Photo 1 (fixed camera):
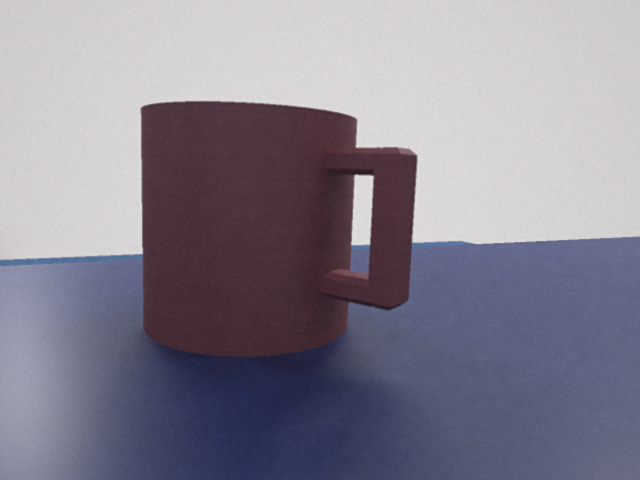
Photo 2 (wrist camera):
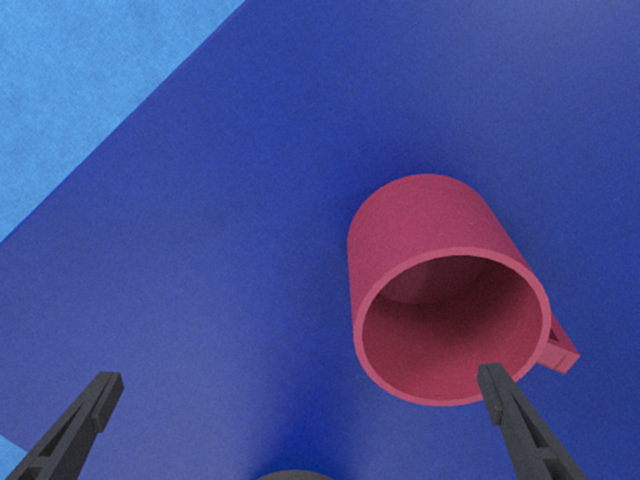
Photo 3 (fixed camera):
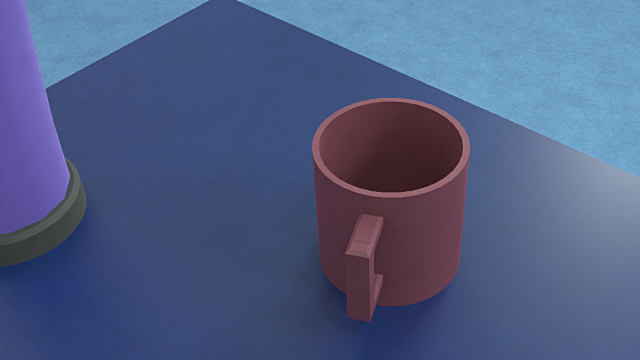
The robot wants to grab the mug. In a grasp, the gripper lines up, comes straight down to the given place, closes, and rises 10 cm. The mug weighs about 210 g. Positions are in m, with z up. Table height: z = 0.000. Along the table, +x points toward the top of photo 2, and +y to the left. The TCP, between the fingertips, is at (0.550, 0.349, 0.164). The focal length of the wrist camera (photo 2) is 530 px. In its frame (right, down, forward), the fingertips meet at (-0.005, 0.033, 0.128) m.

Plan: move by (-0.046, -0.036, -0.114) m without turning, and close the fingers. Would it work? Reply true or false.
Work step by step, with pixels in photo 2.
Open fingertips: (298, 288) and (480, 284)
Their height above the table: 0.050 m
Way in: clear.
The fingers overlap it by 0.032 m from their tips.
Width at the pads: 0.003 m
Once gripped, the pads press on it about 10° from head-on.
Weight: about 210 g
Center of mass: (441, 279), 0.045 m horizontally from the middle of where it's gripped
The pads can hold that.
Answer: true

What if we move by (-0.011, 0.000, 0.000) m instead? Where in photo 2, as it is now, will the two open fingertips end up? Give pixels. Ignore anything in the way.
(130, 413) and (471, 406)

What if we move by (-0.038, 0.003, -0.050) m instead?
(179, 364) and (418, 358)

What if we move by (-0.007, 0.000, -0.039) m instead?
(169, 312) and (442, 305)

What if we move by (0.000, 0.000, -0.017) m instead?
(143, 337) and (461, 329)
